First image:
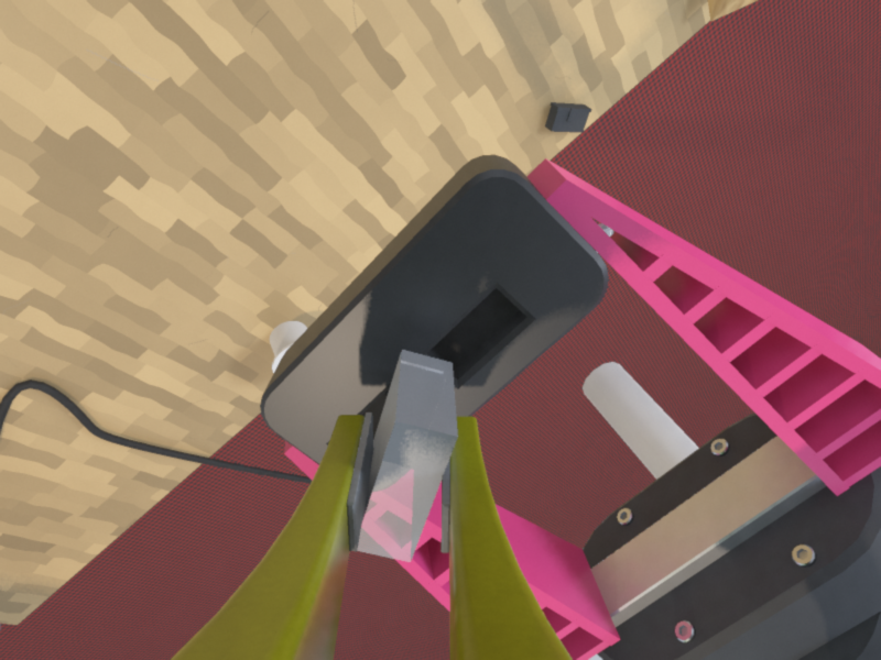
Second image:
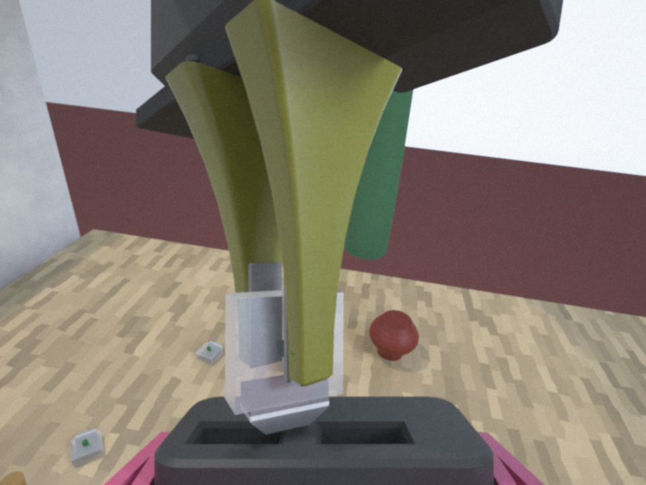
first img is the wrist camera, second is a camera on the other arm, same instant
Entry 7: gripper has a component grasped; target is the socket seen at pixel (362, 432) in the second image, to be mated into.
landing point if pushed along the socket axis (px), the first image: [409, 393]
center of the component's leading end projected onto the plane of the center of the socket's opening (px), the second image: [284, 429]
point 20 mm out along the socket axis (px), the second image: [362, 331]

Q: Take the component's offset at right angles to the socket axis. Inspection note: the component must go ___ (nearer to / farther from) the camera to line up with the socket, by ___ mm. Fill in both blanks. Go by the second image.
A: Nearer to, 1.0 mm

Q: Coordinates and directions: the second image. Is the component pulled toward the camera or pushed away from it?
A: pushed

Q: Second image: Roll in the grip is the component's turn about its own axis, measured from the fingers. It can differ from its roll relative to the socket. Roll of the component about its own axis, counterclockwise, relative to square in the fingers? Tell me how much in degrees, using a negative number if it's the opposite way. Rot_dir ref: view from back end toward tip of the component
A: -16.2

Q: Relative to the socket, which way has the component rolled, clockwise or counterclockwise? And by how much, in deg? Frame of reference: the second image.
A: counterclockwise, 26.8 degrees

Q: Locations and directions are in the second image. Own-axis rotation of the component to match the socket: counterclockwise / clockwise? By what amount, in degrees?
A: clockwise, 26.8 degrees
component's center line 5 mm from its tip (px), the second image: [284, 400]

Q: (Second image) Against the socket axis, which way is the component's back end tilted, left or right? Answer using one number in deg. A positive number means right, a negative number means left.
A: 0.4
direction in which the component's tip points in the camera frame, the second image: [-0.01, 1.00, 0.00]
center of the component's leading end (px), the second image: [284, 425]
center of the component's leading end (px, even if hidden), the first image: [409, 395]
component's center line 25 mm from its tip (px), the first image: [403, 487]

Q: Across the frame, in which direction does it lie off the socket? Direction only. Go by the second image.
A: left

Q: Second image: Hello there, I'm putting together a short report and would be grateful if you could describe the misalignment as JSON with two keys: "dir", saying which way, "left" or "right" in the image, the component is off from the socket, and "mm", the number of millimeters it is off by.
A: {"dir": "left", "mm": 15.7}
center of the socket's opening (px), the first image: [476, 337]
